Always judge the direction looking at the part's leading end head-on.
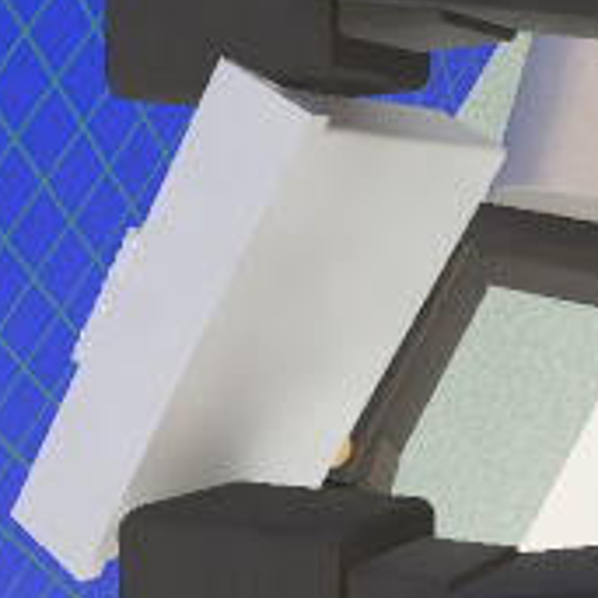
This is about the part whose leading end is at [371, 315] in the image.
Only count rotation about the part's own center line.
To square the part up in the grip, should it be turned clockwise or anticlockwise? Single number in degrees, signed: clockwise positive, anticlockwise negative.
32
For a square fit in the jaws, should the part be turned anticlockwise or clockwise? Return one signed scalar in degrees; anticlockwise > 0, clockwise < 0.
-32
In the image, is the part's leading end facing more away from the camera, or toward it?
Away
